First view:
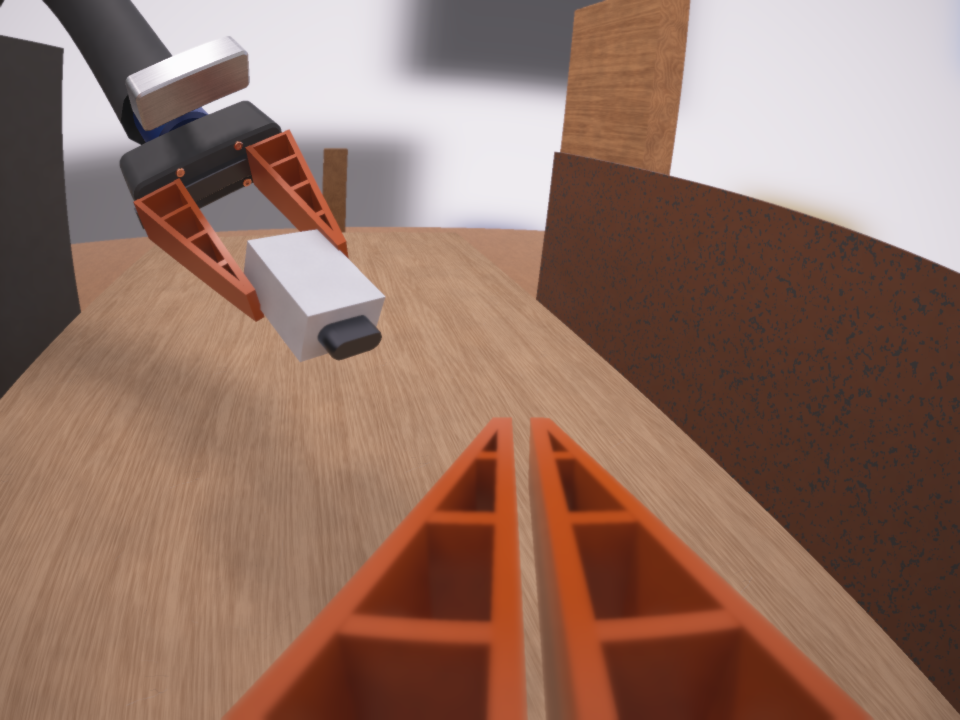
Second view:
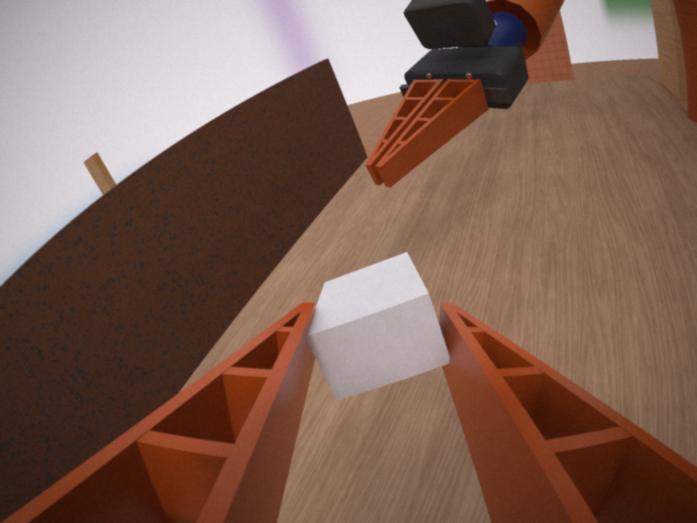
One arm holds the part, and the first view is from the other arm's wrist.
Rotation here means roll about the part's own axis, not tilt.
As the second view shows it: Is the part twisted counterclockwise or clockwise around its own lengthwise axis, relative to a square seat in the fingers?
Counterclockwise
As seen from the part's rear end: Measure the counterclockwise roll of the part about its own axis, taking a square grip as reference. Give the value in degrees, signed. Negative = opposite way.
+21.1
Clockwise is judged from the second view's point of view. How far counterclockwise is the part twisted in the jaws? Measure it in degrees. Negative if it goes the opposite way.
+21.1
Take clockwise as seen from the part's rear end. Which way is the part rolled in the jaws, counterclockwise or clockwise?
Counterclockwise
